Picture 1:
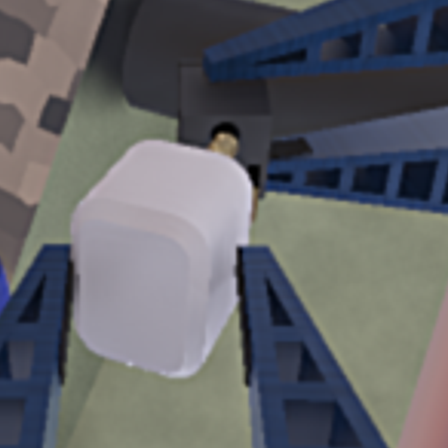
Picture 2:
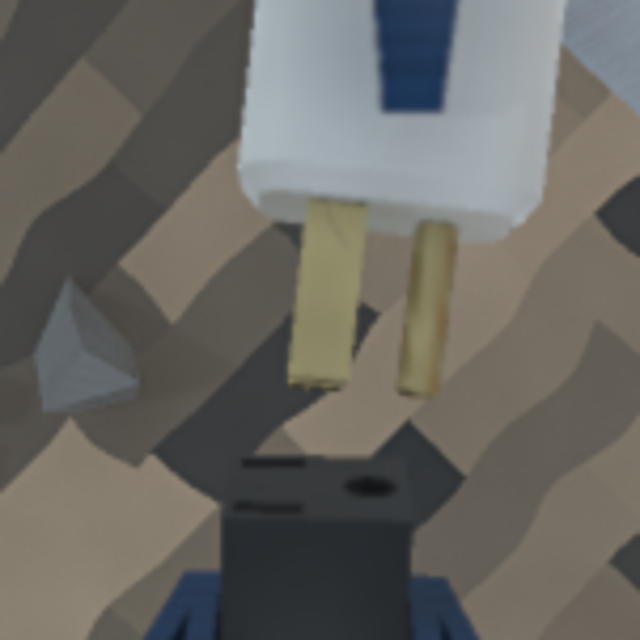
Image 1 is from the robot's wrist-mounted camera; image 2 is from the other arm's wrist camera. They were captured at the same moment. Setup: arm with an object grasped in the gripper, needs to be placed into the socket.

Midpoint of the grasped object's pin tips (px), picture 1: (224, 170)
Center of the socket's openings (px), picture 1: (223, 158)
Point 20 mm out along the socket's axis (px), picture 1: (229, 219)
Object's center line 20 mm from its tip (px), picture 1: (187, 222)
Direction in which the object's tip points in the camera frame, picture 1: [0.38, -0.49, 0.78]
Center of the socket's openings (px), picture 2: (317, 485)
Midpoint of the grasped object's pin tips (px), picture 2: (363, 391)
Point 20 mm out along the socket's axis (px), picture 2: (321, 312)
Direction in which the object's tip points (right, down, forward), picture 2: [-0.11, 0.99, 0.04]
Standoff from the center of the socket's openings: 11.1 mm
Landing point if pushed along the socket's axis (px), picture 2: (359, 484)
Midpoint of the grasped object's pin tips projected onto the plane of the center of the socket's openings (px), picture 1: (221, 139)
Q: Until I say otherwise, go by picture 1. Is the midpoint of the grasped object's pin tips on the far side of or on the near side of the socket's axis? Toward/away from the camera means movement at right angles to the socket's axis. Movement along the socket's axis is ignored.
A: Near side
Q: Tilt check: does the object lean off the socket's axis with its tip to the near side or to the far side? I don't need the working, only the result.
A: Far side
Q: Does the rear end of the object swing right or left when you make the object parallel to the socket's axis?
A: Right
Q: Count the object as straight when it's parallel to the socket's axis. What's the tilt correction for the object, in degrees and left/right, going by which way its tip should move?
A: 21° left
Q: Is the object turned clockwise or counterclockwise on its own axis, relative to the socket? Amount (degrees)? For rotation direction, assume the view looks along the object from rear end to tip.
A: 0°
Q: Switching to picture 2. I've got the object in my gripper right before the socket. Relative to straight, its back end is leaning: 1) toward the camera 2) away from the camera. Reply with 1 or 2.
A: 2
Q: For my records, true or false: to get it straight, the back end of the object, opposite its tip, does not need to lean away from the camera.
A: True
